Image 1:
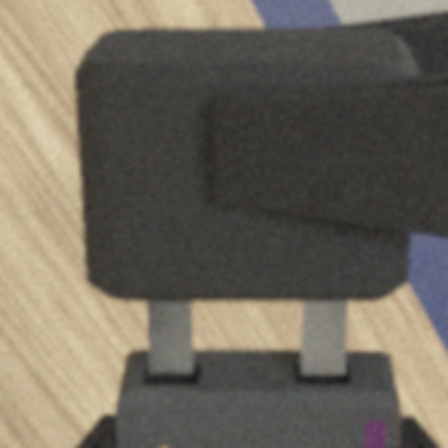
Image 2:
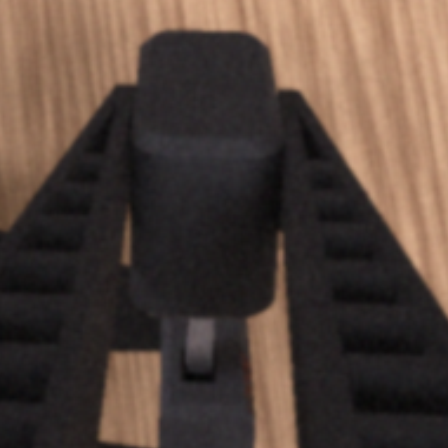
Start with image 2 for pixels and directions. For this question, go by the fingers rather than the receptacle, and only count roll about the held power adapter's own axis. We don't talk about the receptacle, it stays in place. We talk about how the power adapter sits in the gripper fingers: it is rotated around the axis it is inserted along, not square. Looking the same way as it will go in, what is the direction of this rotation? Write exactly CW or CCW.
CCW
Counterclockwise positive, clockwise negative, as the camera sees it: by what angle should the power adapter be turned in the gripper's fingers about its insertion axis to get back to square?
-2°
